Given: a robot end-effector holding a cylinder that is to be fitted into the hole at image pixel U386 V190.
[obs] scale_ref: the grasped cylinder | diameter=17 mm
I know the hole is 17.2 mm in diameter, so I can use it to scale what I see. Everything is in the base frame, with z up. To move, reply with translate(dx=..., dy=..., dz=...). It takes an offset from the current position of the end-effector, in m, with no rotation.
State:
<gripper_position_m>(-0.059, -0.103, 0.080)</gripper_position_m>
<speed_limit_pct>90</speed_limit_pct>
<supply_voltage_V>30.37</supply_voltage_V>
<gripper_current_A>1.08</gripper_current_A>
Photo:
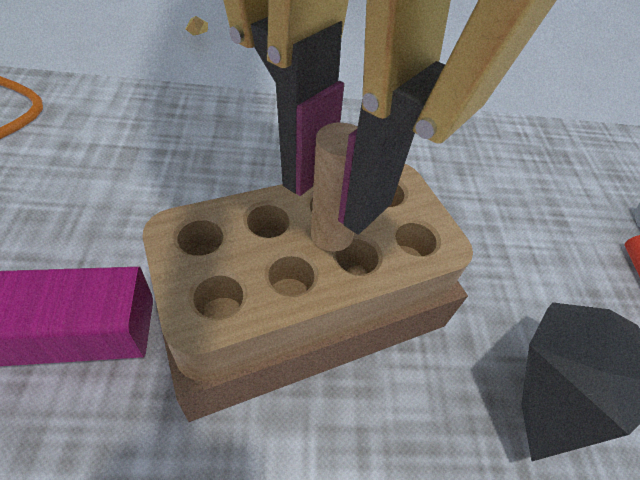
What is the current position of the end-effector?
(-0.059, -0.103, 0.080)

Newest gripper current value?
1.08 A

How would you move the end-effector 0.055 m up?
translate(dx=0.000, dy=0.000, dz=0.055)
